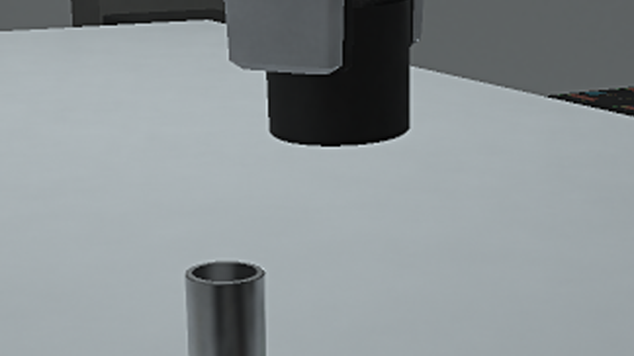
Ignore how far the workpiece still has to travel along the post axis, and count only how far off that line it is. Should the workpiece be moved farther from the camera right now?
Yes

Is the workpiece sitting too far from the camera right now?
No

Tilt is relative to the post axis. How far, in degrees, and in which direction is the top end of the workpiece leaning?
2° to the left

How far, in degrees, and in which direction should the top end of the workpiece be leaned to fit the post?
2° to the right

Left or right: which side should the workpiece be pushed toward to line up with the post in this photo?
left

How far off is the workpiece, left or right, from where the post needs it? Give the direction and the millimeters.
14.9 mm right

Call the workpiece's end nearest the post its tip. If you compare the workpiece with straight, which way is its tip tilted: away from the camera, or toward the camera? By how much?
Away from the camera, 2 degrees
